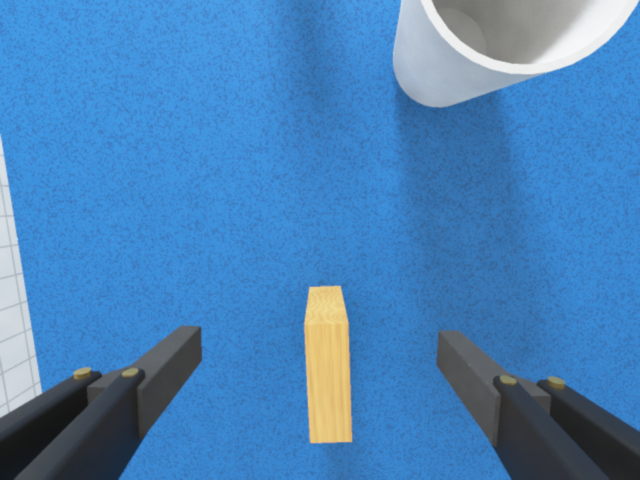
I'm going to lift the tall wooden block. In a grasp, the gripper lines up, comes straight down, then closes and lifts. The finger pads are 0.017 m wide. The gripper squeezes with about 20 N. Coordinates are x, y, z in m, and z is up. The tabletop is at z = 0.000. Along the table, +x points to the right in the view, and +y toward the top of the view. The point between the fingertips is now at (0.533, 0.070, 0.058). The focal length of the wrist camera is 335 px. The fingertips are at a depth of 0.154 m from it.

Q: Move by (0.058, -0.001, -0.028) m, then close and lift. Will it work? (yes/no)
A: no
